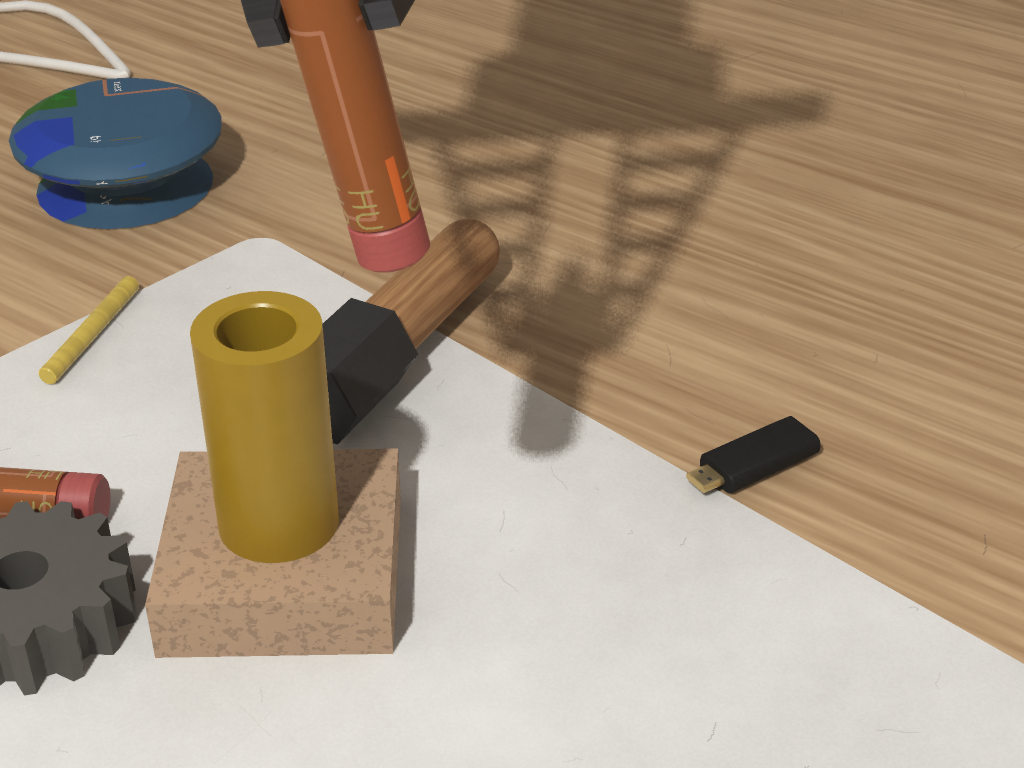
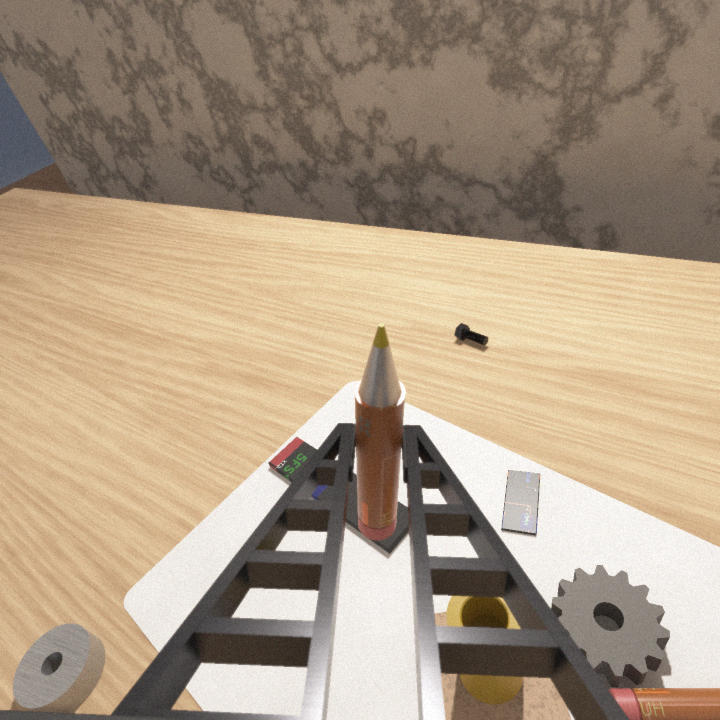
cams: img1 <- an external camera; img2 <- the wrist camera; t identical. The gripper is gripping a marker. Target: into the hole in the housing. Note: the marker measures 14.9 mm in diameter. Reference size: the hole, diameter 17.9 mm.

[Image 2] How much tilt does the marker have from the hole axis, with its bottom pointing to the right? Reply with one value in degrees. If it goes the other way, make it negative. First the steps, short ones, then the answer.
Bottom at (377, 524)
50 mm back along its center line: (378, 443)
If it were straight, that would be at (348, 443)
The difference has a component of 29.7 px to the right
At about 3.06 px/mm, that's 29.7 / 3.06 = 9.7 mm
Its top leans asin(9.7 / 50) = 11° that way, so its bottom points to the left
Final answer: -11
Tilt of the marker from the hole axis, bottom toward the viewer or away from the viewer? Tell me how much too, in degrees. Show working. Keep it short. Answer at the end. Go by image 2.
If it were straight, the marker would be seen about 32° from end-on
It's seen about 30° from end-on
Its top leans 32 - 30 = 2° toward the viewer, so its bottom points away from the viewer
Final answer: 2 degrees away
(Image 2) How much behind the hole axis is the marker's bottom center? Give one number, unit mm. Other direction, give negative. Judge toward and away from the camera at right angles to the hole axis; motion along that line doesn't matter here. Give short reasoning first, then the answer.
Image 2: bottom at (377, 524), hole at (484, 617)
Image 1: bottom at (394, 255), hole at (256, 326)
Let g be the gap along the axis, d the offset away from image 2's camera, and s the offset to the right in image 2
s ≈ -31.9 mm
In image 2 it looks 33.7 mm out along the axis: 0.36 g + 0.91 d + 0.18 s = 33.7
In image 1 it looks 11.3 mm out along the axis: 0.83 g - 0.56 d + 0.06 s = 11.3
Solving: g = 35.6 mm, d = 29.2 mm
Final answer: 29.2
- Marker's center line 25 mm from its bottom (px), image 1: (363, 143)
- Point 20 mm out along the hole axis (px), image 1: (247, 251)
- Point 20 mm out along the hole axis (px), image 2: (481, 594)
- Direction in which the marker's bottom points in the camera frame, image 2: [0.01, 0.73, 0.68]
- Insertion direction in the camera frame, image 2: [0.21, 0.73, 0.65]
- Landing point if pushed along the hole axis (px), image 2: (392, 566)
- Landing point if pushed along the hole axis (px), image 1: (402, 396)
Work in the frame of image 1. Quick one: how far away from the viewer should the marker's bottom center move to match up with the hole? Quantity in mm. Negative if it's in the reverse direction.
30.7
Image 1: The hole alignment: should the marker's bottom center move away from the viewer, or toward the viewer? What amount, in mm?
30.7 mm away
